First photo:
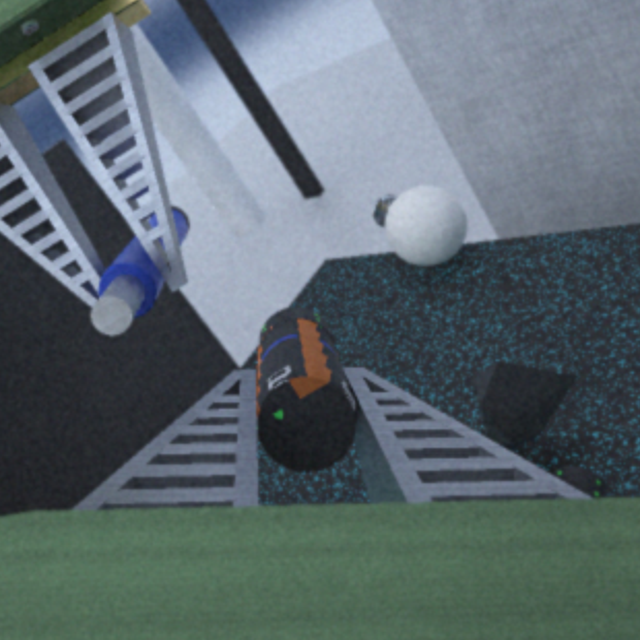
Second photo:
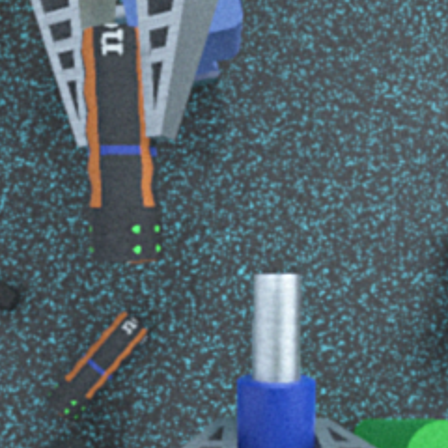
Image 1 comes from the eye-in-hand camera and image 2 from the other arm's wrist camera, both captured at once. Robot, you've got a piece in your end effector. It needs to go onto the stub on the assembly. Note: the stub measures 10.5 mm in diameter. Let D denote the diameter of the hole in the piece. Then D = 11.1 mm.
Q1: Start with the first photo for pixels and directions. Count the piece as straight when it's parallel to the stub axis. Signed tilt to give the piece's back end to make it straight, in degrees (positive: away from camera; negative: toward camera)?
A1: +5°
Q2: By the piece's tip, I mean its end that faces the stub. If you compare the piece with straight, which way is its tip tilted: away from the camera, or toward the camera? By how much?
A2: Away from the camera, 5 degrees
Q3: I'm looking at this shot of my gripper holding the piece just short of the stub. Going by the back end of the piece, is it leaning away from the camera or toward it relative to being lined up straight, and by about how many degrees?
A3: Toward the camera, 5°
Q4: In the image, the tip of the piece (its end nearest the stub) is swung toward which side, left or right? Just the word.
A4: right
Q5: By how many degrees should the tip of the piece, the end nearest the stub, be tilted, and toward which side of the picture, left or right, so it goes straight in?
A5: 3° to the left
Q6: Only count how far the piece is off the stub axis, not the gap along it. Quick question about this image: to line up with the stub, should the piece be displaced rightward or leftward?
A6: It should be displaced leftward.
